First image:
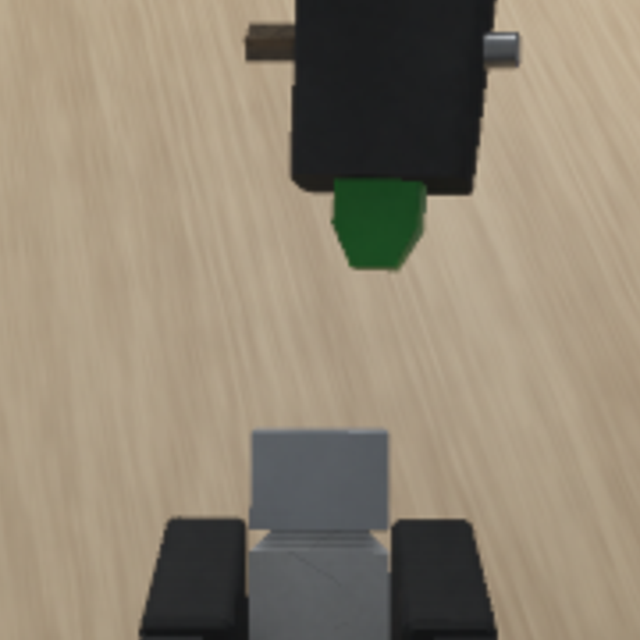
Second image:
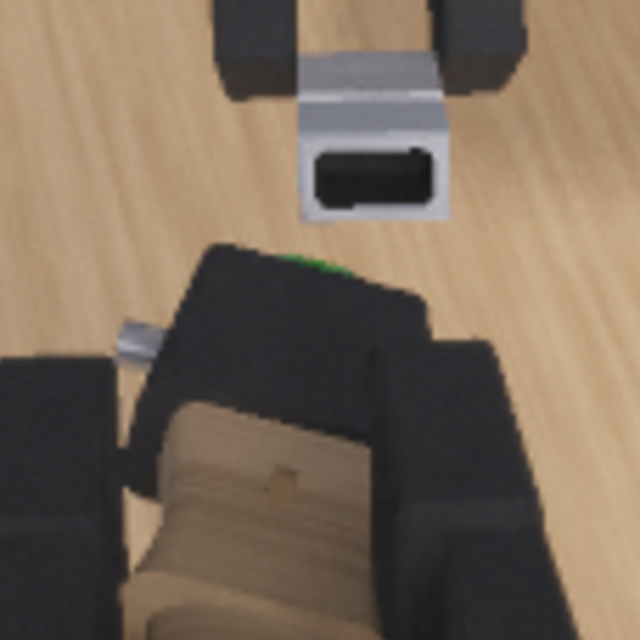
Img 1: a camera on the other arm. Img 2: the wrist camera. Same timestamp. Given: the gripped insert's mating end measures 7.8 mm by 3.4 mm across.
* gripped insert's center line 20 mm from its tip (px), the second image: [293, 391]
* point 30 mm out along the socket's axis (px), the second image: [389, 335]
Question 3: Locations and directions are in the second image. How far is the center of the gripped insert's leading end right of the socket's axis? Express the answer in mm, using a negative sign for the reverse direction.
-5
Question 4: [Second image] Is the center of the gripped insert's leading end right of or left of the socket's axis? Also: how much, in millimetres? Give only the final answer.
5 mm left
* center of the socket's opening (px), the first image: [320, 431]
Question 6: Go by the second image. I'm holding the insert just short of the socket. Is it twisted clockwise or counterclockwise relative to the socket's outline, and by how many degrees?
Clockwise, 15.6 degrees.
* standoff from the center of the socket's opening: 15 mm
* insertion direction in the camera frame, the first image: [-0.01, 1.00, -0.08]
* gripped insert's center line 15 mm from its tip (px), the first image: [387, 103]
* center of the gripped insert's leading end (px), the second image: [315, 271]
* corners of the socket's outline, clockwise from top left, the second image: [316, 153], [431, 150], [432, 204], [317, 206]
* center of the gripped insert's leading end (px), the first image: [374, 268]
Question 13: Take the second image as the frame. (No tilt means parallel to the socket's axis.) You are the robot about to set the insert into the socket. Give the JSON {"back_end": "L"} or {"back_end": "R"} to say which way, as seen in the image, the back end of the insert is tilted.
{"back_end": "L"}
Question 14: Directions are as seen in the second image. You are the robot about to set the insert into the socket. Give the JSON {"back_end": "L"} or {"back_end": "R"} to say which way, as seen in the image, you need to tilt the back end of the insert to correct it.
{"back_end": "R"}
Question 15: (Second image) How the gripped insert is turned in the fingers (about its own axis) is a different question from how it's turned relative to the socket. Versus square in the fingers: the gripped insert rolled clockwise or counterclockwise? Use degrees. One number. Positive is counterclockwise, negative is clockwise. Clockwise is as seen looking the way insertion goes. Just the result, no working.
-15.6
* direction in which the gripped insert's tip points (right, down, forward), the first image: [-0.08, 0.99, -0.08]
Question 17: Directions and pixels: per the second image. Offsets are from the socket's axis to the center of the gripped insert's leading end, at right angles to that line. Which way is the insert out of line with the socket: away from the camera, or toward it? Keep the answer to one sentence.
It is out of line away from the camera.
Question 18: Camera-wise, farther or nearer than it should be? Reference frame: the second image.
Farther
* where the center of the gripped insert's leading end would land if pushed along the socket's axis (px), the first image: [373, 433]
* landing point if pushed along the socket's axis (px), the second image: [313, 200]
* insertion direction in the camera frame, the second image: [0.01, -0.32, 0.95]
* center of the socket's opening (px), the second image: [374, 178]
